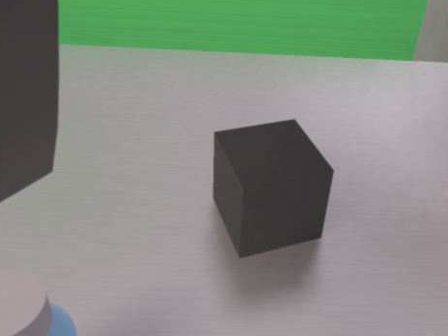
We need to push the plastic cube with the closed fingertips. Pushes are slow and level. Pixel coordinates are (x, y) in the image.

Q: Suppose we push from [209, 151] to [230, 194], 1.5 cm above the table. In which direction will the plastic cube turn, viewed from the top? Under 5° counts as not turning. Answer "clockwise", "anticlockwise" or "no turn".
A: anticlockwise

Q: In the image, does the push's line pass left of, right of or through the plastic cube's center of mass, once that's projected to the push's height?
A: Left of it

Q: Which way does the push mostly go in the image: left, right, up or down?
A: down
